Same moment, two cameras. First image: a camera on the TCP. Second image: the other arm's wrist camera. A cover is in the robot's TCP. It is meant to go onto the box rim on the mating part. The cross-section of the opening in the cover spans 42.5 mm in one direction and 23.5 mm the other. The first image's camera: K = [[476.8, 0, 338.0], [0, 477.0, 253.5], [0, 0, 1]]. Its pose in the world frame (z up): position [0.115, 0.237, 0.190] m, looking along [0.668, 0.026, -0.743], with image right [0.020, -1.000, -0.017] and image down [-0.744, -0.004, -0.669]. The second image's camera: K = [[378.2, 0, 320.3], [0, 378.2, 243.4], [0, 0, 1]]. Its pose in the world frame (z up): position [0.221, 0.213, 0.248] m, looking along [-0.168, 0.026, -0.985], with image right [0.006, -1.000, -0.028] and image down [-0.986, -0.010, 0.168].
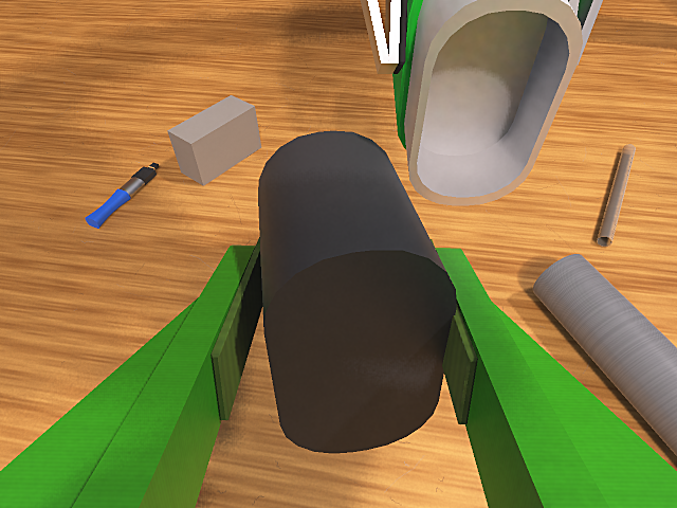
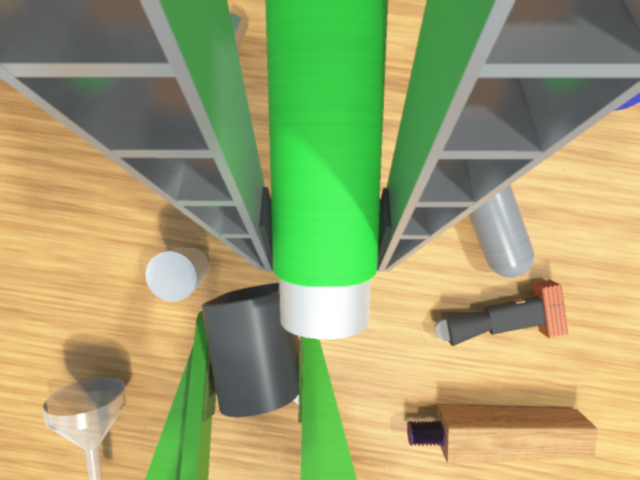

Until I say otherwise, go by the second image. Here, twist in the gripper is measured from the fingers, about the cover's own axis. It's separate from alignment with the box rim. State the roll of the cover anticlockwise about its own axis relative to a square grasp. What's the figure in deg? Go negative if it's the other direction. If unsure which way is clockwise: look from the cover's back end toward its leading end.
+1.2

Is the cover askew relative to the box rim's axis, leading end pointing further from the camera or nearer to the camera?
Further

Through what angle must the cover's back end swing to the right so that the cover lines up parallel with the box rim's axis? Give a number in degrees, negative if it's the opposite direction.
-8.2

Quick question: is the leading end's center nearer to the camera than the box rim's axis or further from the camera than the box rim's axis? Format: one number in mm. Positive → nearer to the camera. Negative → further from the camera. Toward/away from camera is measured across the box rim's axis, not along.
-26

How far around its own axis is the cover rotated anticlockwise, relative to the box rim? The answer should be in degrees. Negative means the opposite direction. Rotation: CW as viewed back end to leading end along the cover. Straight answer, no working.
0.0

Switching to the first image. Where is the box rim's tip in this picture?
(484, 120)

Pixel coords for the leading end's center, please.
(329, 235)

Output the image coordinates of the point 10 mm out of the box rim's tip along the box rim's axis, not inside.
(494, 161)

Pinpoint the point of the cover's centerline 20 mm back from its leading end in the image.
(345, 305)

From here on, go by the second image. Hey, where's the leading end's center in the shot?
(249, 292)

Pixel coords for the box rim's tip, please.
(324, 302)

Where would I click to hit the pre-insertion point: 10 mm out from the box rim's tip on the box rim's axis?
(324, 334)

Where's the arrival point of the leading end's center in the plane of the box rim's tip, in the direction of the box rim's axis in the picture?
(249, 274)

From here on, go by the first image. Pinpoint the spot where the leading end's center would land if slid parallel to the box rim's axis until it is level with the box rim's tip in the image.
(330, 212)
